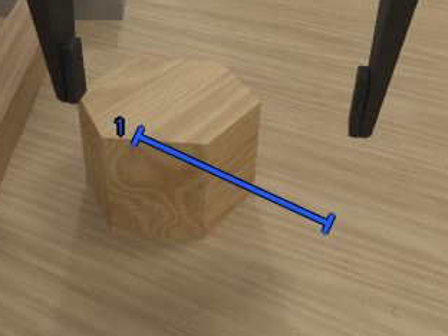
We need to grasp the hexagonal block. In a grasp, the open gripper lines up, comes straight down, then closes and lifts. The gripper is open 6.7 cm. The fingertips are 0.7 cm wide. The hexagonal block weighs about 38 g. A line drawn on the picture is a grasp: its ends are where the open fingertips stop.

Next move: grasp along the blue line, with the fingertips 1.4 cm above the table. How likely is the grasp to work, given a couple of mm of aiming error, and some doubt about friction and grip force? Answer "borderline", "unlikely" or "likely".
unlikely
